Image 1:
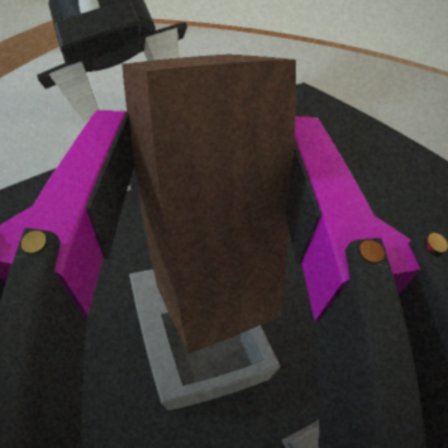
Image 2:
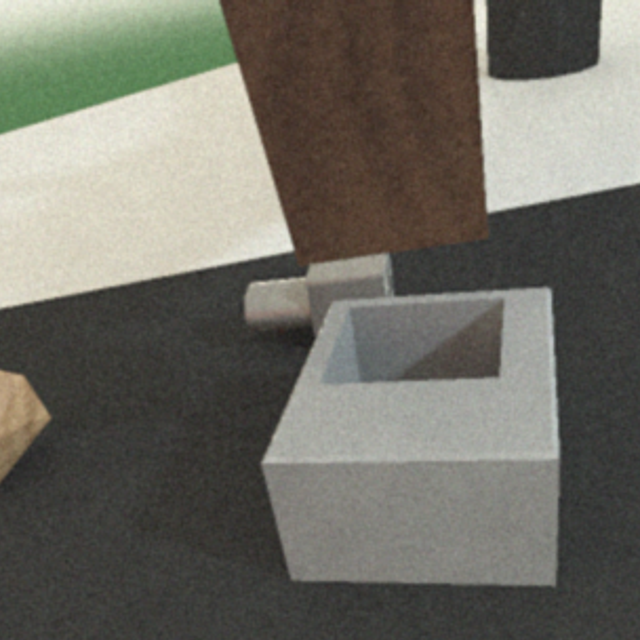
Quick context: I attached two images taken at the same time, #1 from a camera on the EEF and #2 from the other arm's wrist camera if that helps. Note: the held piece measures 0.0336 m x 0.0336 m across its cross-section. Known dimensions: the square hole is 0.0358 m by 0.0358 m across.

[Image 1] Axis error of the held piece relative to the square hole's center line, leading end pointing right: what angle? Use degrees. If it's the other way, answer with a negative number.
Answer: +6
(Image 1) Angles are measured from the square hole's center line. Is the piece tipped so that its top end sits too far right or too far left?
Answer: left
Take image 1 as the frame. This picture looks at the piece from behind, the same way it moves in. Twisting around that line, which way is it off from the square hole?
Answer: Counterclockwise.
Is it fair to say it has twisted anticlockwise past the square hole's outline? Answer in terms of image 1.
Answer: Yes
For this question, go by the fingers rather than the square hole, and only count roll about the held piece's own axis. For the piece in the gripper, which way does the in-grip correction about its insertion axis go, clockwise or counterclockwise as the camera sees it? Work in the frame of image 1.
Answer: clockwise
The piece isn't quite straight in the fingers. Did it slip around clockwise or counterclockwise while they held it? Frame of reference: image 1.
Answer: It slipped around counterclockwise, 24 degrees.
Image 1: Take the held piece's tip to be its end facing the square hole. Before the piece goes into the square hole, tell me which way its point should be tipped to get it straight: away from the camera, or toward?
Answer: Away
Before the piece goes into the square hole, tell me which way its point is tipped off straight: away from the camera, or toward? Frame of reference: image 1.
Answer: Toward
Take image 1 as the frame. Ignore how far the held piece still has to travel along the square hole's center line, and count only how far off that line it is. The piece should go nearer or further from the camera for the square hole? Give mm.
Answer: Nearer, 3.2 mm.
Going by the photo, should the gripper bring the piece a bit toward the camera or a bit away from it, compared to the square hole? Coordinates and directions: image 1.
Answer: A bit toward the camera, 3.2 mm.
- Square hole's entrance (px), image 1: (210, 338)
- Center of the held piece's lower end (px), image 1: (215, 303)
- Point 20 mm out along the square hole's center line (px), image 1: (211, 321)
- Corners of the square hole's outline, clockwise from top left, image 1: (160, 313), (234, 294), (264, 360), (182, 386)
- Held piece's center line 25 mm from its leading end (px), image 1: (211, 250)
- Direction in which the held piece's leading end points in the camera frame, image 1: [0.04, 0.94, 0.33]
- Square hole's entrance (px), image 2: (416, 338)
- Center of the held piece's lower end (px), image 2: (391, 195)
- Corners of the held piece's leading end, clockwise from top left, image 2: (308, 159), (475, 130), (488, 238), (298, 266)
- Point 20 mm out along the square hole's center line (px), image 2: (407, 246)
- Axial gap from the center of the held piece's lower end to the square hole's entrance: 31.0 mm
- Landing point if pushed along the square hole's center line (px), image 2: (406, 345)
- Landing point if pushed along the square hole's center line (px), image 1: (212, 332)
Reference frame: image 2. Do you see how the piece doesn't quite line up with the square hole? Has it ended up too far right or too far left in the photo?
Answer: It's ended up too far left.
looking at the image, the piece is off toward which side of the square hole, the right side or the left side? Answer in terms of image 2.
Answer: the left side
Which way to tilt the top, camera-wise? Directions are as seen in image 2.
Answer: Away from the camera.
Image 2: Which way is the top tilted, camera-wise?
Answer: Toward the camera.
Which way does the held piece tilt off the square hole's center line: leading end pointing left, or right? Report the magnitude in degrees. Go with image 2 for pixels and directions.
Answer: 3° right
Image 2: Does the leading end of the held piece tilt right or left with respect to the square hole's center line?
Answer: Right
